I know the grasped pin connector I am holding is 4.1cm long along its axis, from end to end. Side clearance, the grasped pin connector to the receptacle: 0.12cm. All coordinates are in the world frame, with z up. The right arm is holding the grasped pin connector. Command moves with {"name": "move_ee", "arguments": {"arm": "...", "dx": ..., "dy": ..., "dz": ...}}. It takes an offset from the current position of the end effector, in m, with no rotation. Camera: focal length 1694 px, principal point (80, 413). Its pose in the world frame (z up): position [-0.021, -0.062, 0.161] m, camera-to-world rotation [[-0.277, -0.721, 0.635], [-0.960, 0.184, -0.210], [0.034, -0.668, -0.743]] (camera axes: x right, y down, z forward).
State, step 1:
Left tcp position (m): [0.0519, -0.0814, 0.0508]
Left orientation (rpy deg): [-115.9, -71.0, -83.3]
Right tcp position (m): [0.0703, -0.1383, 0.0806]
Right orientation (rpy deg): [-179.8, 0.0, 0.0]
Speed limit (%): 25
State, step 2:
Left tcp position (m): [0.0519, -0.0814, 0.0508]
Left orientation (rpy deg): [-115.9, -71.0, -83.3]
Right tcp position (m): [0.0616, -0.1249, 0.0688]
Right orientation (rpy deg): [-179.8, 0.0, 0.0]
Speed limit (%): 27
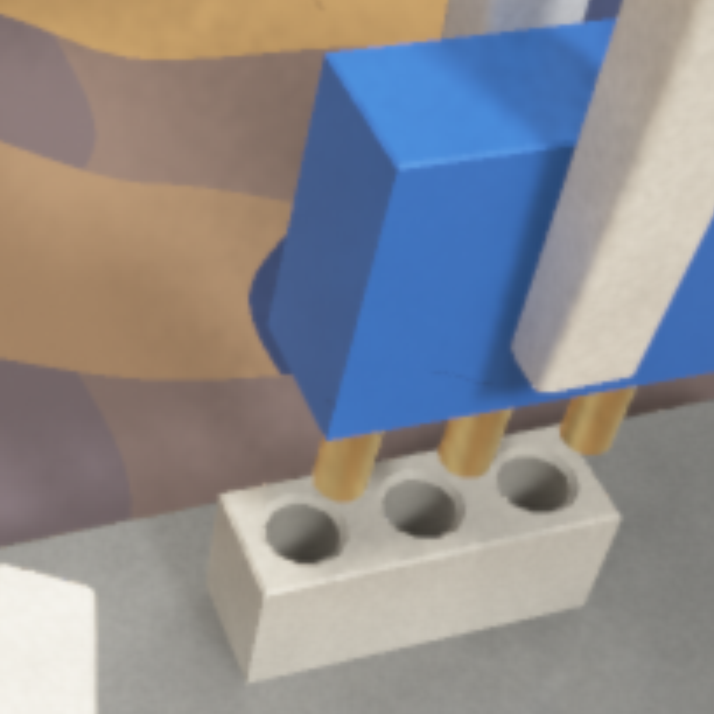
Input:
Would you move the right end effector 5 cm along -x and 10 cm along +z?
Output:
{"name": "move_ee", "arguments": {"arm": "right", "dx": -0.0500, "dy": 0.0000, "dz": 0.1000}}
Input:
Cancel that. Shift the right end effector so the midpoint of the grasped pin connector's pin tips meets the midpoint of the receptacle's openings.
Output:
{"name": "move_ee", "arguments": {"arm": "right", "dx": 0.0046, "dy": -0.0002, "dz": -0.0119}}
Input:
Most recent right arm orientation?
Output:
[-179.8, 0.0, 0.0]
